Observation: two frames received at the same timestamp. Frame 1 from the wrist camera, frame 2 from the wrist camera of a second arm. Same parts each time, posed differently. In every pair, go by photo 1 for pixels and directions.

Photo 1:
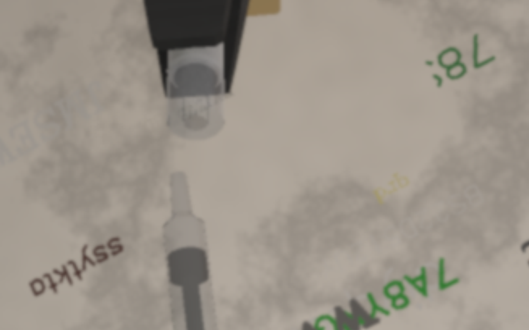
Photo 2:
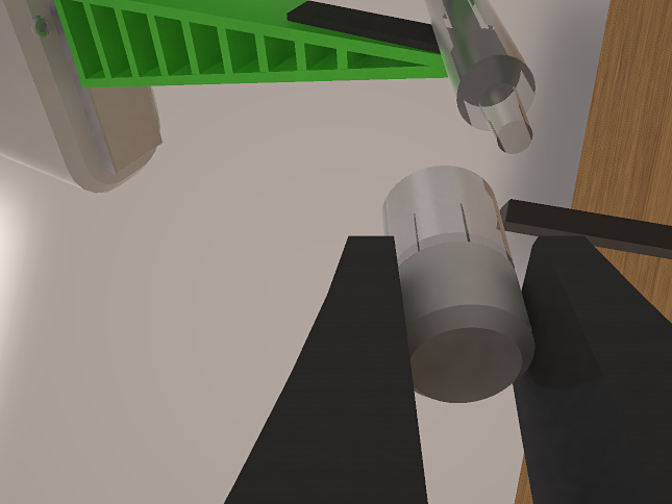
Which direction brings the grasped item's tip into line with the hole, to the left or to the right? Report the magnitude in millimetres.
right, 4 mm
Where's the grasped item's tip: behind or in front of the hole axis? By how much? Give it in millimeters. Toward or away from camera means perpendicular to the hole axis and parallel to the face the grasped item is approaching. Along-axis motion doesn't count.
behind, 10 mm
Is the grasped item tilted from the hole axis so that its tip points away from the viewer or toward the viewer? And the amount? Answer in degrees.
0°

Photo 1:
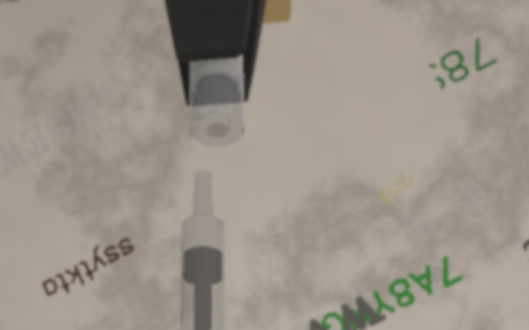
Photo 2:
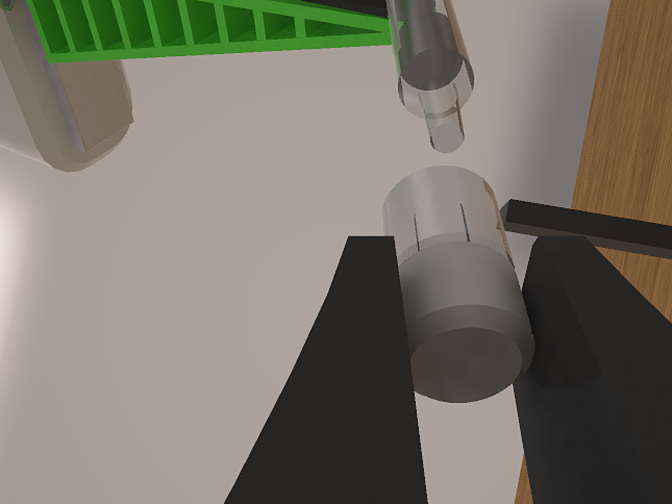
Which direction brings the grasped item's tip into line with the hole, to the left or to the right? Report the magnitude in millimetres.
right, 4 mm
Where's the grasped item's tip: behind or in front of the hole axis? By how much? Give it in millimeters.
behind, 2 mm
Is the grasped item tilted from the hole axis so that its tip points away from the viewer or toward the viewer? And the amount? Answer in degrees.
0°

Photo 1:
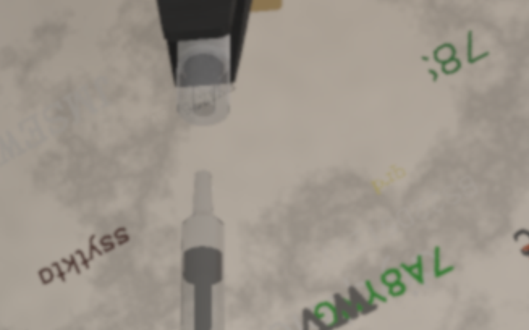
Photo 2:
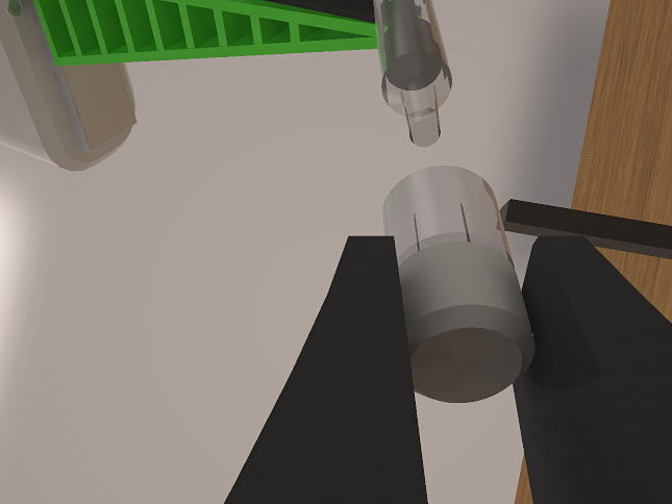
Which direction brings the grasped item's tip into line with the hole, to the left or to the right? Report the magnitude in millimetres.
0 mm
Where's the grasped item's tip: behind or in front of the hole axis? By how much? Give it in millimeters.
0 mm
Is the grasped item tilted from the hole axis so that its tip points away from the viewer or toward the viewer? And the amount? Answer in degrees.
0°

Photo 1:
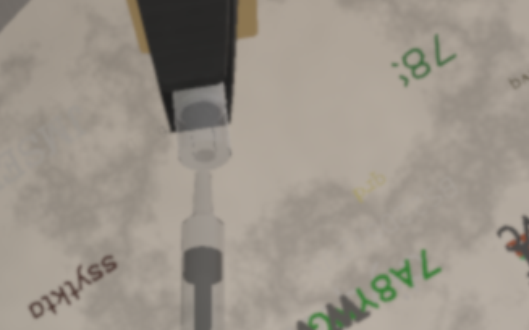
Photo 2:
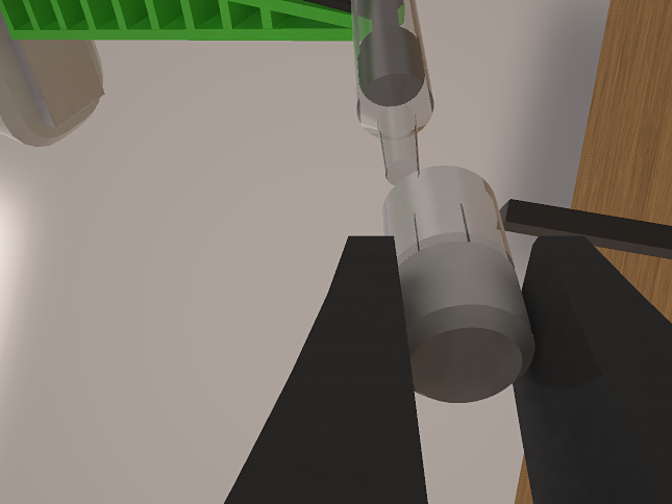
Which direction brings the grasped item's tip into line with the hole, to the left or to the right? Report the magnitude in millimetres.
right, 1 mm
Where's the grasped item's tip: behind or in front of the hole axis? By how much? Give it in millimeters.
in front, 4 mm
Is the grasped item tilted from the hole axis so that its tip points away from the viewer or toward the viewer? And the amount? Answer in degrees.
0°
